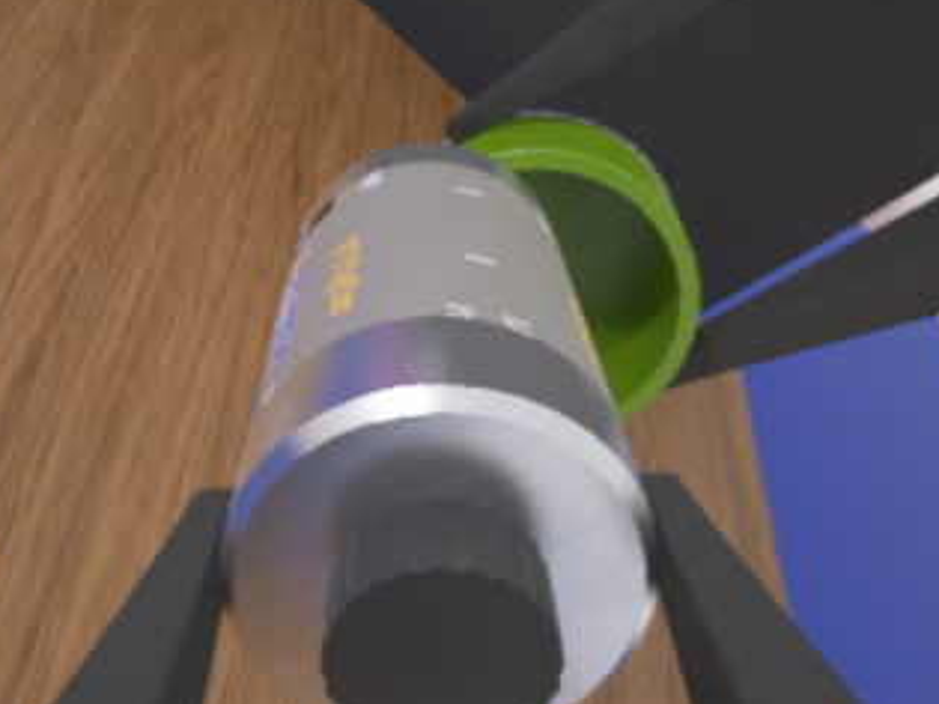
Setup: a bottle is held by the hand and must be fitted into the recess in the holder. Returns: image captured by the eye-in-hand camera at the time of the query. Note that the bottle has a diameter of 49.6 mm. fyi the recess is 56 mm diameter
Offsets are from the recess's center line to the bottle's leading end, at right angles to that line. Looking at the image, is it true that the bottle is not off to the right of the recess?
Yes

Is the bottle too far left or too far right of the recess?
left

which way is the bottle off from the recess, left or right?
left

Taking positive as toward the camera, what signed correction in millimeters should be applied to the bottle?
-8 mm

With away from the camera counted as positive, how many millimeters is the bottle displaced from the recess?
-8 mm

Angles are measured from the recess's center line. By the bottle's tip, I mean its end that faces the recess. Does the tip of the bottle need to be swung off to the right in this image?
Yes.

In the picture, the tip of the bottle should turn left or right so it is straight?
right
